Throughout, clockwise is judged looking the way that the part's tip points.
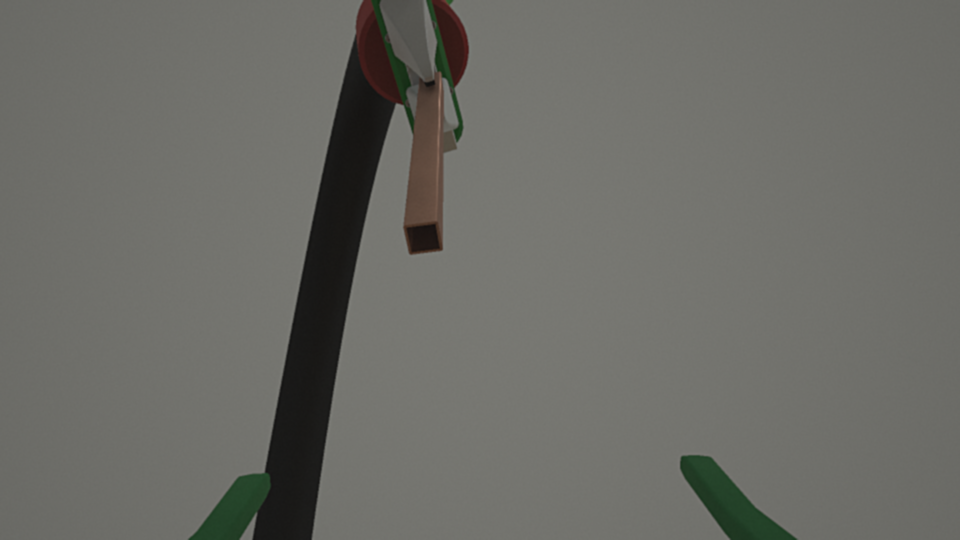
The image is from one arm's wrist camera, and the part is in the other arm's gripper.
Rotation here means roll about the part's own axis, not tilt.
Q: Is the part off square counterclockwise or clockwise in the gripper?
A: Counterclockwise
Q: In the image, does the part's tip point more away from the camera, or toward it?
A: Toward
